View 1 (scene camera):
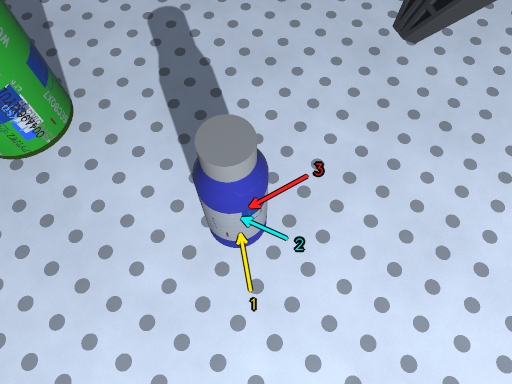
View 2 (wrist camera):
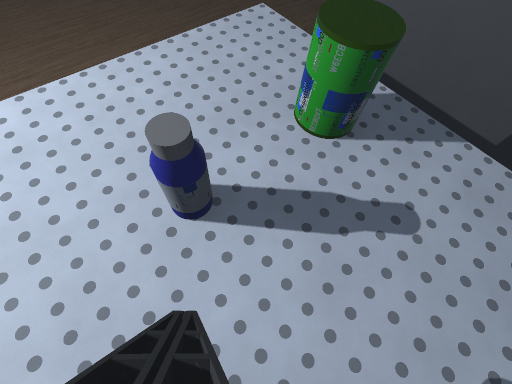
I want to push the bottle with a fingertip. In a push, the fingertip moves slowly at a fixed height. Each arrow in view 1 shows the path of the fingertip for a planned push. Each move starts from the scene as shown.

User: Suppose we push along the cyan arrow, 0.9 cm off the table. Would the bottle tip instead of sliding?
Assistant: No

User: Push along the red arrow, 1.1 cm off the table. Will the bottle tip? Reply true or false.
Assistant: false
